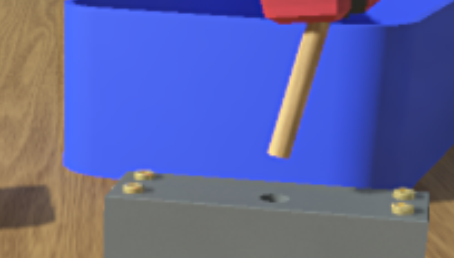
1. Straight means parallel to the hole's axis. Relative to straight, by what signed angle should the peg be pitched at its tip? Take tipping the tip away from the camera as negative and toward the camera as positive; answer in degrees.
-10°
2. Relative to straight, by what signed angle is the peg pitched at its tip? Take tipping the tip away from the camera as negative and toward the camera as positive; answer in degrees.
+10°
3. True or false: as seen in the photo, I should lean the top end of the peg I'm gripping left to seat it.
True
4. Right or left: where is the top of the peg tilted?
right
